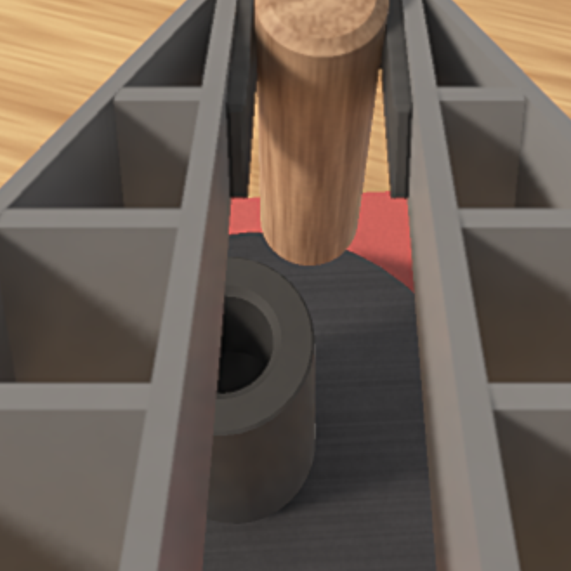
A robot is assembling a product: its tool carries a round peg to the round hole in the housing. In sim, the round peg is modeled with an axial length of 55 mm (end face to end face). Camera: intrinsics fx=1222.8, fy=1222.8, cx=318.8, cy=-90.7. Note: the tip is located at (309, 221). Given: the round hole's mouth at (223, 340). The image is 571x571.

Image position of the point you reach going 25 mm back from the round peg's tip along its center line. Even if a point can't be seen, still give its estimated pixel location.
(314, 134)

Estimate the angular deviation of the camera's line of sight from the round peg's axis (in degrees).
22

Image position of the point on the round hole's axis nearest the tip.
(218, 305)

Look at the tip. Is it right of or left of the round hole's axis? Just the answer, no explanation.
Right

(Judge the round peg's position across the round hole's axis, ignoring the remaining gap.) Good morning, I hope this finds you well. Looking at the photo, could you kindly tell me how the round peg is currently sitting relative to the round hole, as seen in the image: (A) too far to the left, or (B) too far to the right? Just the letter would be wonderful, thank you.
B

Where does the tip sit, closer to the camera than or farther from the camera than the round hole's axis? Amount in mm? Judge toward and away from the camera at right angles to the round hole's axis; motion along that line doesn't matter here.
10.0 mm farther

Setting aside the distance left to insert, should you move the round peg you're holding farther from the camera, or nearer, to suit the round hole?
Nearer

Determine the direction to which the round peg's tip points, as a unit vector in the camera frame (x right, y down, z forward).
[-0.03, 0.59, 0.81]

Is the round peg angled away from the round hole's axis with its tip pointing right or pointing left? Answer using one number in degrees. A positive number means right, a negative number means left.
-1

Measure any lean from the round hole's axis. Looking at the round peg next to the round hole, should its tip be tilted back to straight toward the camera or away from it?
Its tip should be tilted back toward the camera.

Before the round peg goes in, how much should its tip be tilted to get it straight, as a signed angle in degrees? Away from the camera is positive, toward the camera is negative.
-5°

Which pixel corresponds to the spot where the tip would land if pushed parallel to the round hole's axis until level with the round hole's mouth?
(309, 258)

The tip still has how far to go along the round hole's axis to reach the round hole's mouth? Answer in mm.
10.7 mm
